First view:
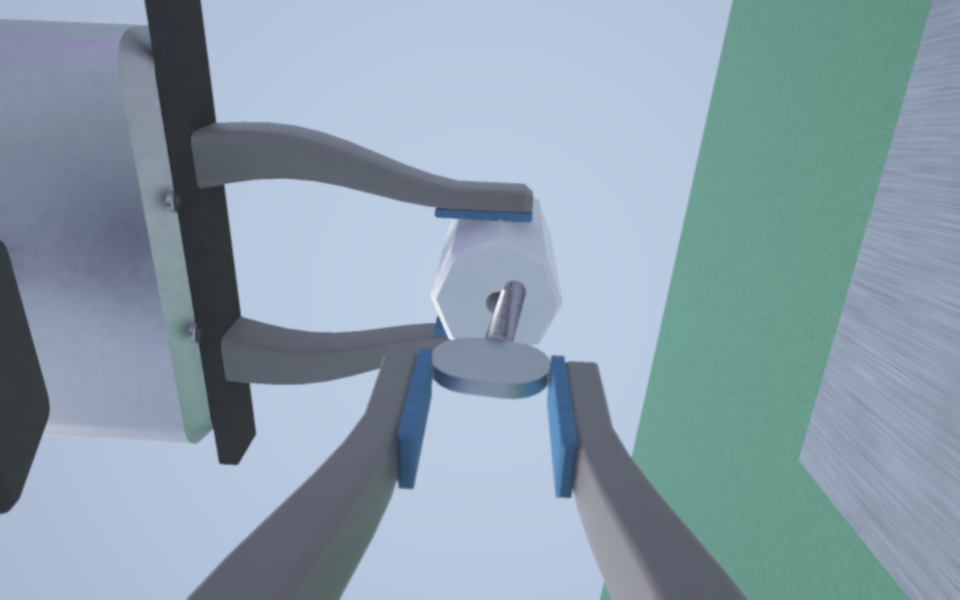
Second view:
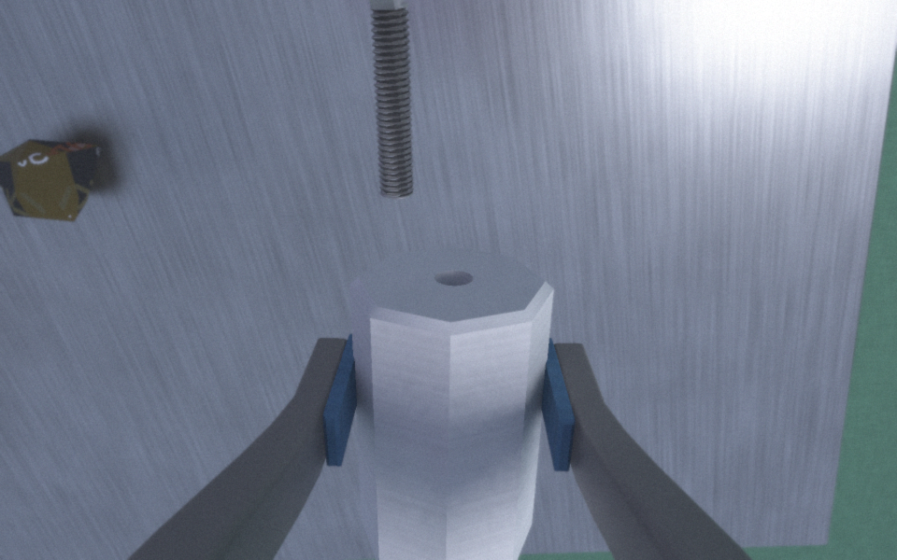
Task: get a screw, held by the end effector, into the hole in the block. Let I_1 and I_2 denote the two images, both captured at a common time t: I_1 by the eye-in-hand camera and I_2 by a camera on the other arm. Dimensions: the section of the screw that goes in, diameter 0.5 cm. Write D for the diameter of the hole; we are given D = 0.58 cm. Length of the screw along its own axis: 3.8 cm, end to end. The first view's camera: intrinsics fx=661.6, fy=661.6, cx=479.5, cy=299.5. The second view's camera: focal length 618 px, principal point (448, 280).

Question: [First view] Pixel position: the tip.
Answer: (514, 290)
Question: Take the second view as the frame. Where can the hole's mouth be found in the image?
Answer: (453, 277)
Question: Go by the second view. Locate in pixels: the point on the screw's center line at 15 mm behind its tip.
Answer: (392, 87)
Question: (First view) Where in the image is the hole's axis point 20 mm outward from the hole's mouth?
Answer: (496, 346)
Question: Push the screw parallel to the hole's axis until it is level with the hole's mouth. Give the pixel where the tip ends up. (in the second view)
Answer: (398, 268)
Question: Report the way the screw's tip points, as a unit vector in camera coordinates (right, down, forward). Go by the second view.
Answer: [-0.01, 0.86, 0.52]
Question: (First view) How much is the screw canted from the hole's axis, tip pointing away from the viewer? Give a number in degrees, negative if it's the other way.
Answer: 0.8
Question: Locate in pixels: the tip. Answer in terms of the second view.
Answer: (396, 193)
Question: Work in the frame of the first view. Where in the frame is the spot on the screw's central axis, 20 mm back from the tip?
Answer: (500, 335)
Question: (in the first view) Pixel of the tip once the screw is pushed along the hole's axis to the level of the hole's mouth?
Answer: (514, 269)
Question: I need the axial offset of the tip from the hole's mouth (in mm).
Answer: 12
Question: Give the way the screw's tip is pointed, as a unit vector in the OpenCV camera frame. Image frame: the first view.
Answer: [0.17, -0.40, 0.90]
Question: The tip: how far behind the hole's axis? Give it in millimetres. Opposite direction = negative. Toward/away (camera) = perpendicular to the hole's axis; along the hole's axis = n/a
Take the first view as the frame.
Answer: -8
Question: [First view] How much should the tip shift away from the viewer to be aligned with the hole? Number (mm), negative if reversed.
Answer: 8
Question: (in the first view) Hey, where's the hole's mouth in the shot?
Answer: (498, 303)
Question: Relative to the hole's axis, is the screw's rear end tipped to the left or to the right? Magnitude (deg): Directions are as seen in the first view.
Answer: 7.6 deg left
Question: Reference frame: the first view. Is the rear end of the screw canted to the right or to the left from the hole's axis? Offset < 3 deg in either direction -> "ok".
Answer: Left
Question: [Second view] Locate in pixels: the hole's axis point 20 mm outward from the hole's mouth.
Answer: (456, 140)
